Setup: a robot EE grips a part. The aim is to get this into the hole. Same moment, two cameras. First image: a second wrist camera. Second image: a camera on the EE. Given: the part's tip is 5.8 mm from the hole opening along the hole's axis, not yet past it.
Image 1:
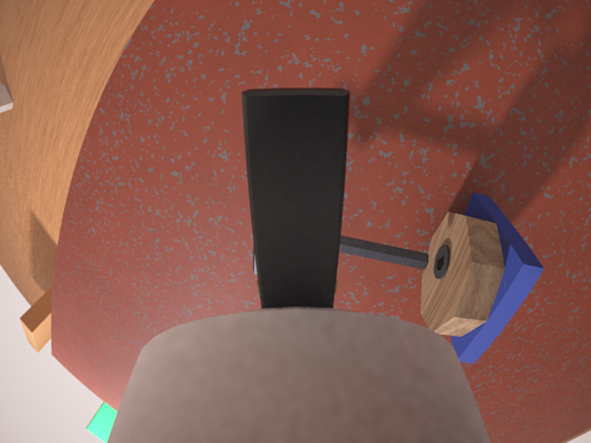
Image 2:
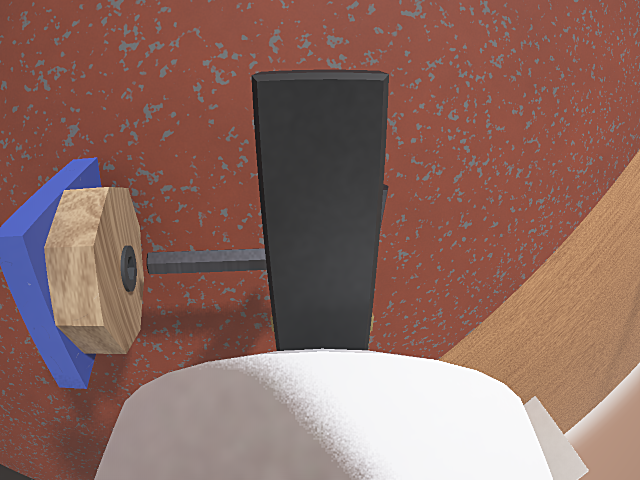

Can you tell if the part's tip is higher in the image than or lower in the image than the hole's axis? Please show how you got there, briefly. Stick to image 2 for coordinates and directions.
Tip at x=148, y=263, hole at x=130, y=268
Gap along the axis ≈ 5.8 mm
Pushed straight in, it lands at x=130, y=263
Its miss has a component of 4.7 px up in the image
Scale that way ≈ 3.35 px/mm
Offset = 4.7 / 3.35 = 1.4 mm
Answer: Higher

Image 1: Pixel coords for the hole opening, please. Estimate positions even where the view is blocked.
x=440, y=261

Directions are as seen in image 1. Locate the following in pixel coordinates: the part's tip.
x=426, y=261

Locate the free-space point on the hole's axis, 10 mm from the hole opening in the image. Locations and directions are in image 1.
x=417, y=257

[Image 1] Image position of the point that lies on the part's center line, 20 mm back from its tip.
x=378, y=251

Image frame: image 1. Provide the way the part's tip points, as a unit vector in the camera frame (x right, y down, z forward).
[0.97, 0.20, -0.16]

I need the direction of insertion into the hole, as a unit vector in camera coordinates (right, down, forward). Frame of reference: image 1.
[0.97, 0.20, -0.16]

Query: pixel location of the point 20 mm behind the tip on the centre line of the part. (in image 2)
x=213, y=260

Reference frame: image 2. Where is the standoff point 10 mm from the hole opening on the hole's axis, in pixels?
x=162, y=267

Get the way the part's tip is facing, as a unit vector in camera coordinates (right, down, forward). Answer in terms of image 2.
[-0.97, 0.03, -0.26]

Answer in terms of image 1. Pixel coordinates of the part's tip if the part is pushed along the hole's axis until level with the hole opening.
x=438, y=263

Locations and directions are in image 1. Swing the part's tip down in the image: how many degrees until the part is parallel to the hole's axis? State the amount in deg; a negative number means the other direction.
0
